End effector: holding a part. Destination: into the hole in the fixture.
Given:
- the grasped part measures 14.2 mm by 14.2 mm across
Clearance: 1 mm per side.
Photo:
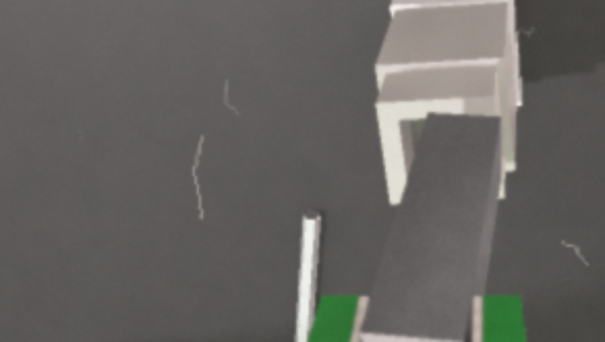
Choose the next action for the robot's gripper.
Swing the part's tail end 4° right and 3° to the near side, pivoting on its leading end. Roll it 5° counterclockwise, as seen from its tail end. Move the part 4.6 mm left and 10.2 mm to the far side. Then guide it straight in.

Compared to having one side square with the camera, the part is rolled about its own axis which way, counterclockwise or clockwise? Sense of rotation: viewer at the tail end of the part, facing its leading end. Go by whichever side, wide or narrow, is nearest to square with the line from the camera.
counterclockwise

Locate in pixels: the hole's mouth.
(441, 151)

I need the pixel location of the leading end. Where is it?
(465, 143)

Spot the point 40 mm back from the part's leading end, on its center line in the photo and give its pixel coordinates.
(427, 313)

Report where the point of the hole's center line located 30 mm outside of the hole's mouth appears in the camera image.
(423, 255)

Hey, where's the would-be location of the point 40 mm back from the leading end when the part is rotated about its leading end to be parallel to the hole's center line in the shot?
(446, 305)

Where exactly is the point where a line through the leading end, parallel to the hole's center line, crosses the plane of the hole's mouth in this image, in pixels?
(469, 112)
